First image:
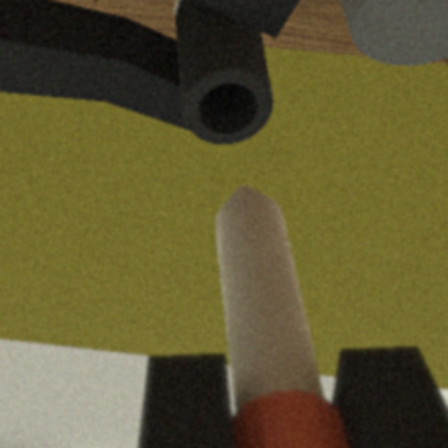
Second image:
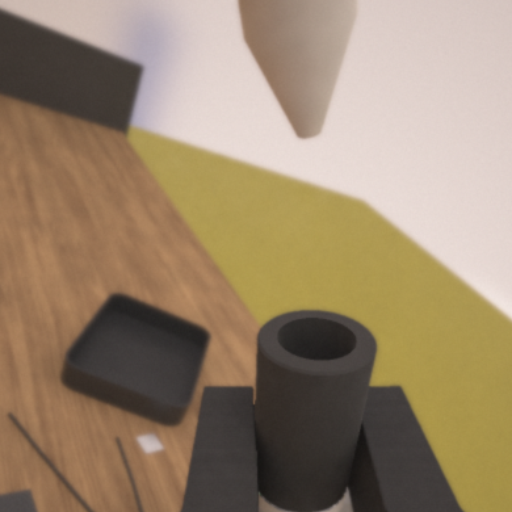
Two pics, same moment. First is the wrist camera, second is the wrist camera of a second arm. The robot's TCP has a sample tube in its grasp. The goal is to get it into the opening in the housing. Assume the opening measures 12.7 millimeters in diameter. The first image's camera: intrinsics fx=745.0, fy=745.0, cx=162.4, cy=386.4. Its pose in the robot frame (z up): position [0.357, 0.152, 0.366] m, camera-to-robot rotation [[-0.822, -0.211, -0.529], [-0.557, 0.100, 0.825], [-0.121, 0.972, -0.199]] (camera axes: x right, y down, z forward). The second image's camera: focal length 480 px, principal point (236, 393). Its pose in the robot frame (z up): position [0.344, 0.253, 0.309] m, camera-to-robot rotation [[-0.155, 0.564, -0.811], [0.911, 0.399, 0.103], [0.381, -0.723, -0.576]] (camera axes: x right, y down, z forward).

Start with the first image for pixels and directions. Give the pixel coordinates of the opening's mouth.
(228, 109)

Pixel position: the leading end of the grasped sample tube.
(243, 192)

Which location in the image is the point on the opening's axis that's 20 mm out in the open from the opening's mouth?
(236, 174)

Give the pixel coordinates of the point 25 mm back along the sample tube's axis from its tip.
(257, 271)

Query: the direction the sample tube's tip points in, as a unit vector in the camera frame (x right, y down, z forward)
[-0.01, -0.70, 0.72]

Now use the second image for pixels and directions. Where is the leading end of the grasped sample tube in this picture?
(309, 133)

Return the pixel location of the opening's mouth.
(316, 337)

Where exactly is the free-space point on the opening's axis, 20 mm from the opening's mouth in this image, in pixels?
(331, 211)

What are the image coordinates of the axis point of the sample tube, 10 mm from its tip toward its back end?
(300, 32)

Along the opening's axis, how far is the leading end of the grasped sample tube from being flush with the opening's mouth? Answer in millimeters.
30 mm

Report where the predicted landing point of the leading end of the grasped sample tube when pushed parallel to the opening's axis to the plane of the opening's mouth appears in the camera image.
(291, 344)

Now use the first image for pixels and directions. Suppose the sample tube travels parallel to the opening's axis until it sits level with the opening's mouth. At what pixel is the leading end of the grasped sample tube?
(229, 90)

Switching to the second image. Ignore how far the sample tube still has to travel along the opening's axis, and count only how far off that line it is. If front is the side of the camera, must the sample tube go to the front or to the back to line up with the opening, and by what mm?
To the back, 3 mm.

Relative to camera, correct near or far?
Far

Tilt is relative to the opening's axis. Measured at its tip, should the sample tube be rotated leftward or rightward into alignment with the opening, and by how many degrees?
Leftward, 10°

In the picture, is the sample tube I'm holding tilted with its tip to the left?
No

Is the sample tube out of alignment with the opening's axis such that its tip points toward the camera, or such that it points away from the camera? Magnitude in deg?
9° away
